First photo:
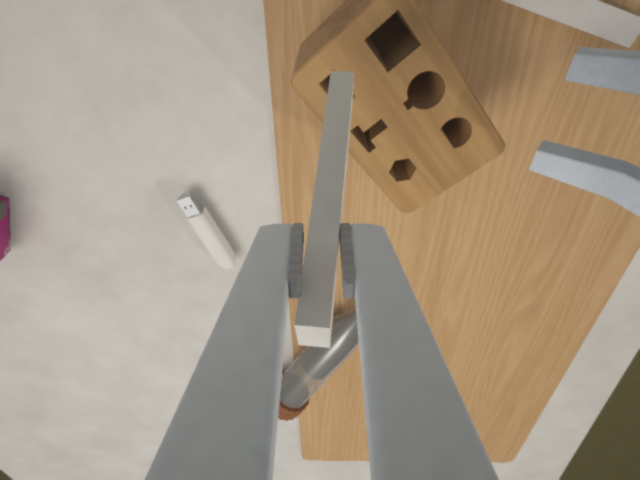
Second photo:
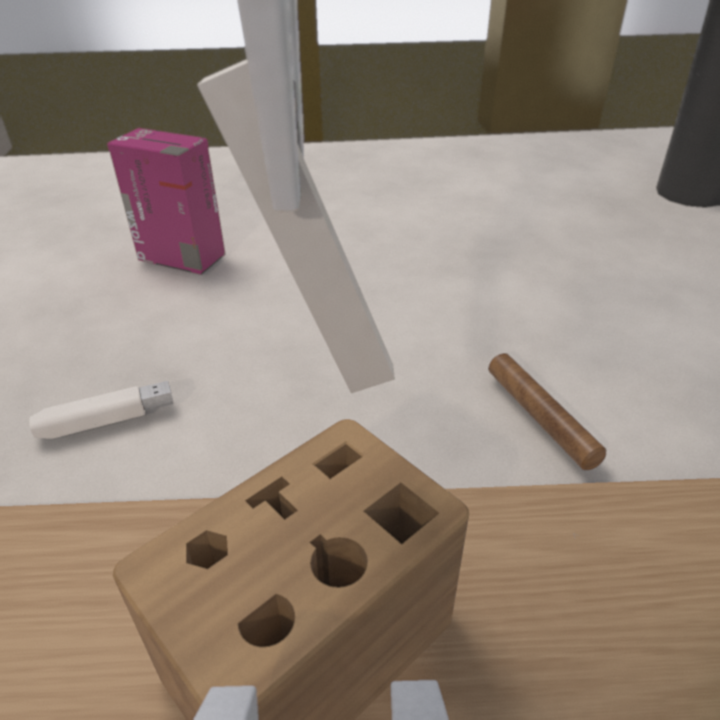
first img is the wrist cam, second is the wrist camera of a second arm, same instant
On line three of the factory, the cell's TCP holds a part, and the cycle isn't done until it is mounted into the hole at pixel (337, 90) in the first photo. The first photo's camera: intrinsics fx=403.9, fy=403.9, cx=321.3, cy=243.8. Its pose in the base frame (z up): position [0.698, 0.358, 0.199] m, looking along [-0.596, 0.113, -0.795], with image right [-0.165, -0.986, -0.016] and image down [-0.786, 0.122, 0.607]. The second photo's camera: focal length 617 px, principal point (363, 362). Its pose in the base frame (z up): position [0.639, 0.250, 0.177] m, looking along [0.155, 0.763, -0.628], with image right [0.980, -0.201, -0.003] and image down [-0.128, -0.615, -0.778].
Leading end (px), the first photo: (342, 88)
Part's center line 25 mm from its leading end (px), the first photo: (334, 152)
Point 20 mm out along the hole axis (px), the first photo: (338, 109)
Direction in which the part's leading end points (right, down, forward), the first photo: [0.10, -0.85, 0.52]
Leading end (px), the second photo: (372, 378)
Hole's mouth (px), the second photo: (338, 459)
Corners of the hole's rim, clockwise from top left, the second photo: (313, 463), (346, 442), (362, 455), (330, 478)
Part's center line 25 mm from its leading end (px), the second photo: (332, 292)
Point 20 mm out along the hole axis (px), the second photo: (336, 405)
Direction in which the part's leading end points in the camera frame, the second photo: [0.36, 0.77, 0.53]
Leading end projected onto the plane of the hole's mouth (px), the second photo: (371, 460)
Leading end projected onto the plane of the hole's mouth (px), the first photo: (340, 63)
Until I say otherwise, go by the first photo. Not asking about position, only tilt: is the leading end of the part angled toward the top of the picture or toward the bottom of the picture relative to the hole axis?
Up
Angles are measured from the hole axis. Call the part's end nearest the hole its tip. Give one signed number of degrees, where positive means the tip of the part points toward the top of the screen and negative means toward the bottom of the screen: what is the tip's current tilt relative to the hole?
21
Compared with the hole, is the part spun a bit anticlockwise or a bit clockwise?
clockwise
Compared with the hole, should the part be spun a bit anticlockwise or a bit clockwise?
anticlockwise
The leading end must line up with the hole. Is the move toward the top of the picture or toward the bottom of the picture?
Down
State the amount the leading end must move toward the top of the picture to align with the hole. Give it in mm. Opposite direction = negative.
-9
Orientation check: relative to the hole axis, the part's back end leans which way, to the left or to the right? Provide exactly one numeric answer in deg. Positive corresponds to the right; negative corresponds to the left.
-5
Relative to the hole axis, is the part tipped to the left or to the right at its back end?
Left
